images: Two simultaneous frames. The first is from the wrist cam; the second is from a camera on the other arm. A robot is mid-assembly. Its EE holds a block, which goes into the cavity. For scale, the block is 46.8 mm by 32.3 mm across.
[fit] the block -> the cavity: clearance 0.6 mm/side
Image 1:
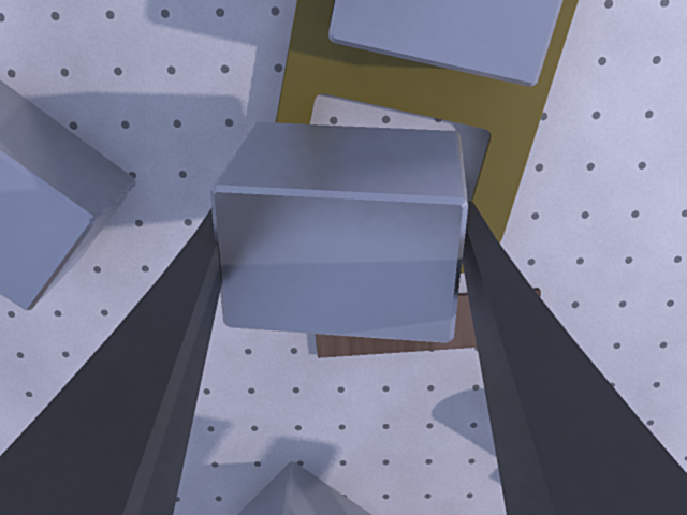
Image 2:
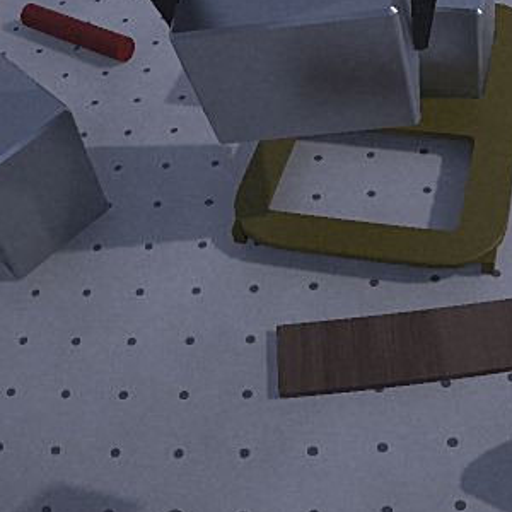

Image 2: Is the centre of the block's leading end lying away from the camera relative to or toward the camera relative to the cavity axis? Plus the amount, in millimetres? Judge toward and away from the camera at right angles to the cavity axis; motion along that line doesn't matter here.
away, 4 mm
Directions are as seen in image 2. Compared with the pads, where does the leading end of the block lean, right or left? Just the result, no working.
right
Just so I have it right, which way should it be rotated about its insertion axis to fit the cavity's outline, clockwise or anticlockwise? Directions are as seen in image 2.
Clockwise
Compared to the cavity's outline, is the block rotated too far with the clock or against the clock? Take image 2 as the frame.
against
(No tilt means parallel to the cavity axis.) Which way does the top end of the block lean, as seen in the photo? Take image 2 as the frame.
Left
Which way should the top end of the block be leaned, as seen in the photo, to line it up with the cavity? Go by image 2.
Right
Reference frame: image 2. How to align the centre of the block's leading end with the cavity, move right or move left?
right
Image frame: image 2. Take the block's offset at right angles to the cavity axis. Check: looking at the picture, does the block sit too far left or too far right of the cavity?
Too far left
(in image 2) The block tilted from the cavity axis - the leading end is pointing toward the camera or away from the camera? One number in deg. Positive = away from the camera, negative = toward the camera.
8
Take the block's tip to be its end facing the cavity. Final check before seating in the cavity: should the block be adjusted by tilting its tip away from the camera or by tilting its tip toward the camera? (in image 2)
It should be adjusted by tilting its tip 8° toward the camera.
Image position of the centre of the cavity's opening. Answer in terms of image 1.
(390, 172)
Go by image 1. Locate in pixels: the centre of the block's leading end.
(353, 190)
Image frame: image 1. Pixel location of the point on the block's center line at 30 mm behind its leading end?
(339, 255)
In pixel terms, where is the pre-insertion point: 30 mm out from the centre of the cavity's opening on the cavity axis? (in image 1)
(398, 205)
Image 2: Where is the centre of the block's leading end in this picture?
(321, 83)
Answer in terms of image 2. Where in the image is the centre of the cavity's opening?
(373, 171)
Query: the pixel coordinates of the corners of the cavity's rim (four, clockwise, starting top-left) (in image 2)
(301, 118), (475, 135), (457, 231), (264, 209)
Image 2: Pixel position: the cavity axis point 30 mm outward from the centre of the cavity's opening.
(363, 79)
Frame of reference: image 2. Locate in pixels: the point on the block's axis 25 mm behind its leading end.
(296, 6)
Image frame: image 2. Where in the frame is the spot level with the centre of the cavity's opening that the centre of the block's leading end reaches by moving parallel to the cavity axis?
(333, 165)
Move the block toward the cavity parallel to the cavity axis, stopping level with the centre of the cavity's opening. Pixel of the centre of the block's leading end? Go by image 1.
(353, 162)
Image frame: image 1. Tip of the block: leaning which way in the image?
Right
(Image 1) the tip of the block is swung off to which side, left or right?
right
